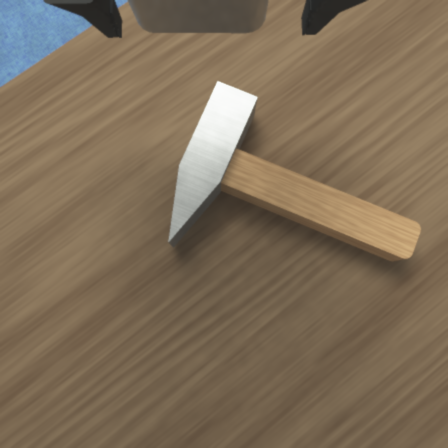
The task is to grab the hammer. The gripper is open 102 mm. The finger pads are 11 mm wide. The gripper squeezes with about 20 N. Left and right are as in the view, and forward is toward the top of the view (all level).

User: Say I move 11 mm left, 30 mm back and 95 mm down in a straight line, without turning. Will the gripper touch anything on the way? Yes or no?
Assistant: No
